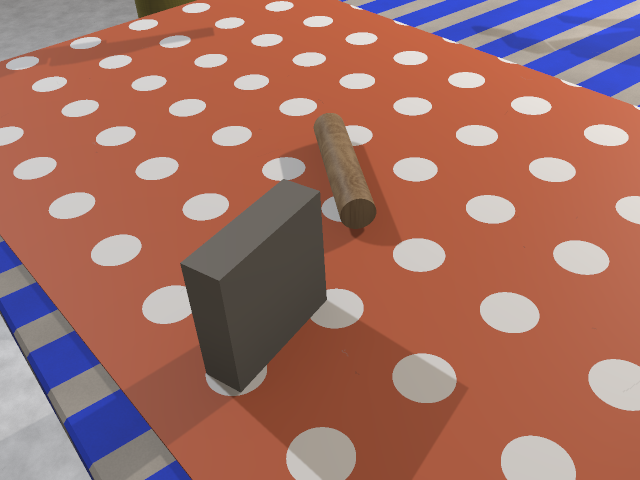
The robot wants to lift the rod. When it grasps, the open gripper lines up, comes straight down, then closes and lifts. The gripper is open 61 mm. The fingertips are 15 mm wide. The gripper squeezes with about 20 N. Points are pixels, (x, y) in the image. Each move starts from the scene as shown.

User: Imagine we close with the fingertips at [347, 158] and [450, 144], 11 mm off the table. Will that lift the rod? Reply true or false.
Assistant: false

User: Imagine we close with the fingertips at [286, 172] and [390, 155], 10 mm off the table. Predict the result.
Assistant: It's held firmly, and lifts cleanly.

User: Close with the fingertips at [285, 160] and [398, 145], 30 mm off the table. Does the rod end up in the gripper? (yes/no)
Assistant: no

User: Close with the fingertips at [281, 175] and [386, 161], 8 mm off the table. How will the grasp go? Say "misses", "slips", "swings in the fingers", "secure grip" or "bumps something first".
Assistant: secure grip

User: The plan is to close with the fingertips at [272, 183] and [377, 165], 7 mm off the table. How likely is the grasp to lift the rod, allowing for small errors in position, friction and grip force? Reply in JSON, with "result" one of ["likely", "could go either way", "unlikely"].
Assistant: {"result": "likely"}

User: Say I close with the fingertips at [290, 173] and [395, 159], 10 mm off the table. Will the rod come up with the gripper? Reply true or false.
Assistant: true

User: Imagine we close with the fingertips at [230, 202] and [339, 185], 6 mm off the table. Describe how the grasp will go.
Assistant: A finger hits the rod on the way in.

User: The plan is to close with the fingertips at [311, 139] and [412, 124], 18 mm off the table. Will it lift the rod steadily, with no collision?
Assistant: No.

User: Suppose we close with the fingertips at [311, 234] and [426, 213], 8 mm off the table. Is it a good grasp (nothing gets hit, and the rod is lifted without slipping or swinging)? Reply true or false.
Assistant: false

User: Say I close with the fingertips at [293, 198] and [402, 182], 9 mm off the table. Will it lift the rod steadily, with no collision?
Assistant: Yes.

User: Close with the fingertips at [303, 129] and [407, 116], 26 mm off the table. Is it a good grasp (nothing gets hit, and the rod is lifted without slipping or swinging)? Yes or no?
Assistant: No

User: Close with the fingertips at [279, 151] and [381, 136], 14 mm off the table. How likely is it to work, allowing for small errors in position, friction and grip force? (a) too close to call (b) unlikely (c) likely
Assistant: a
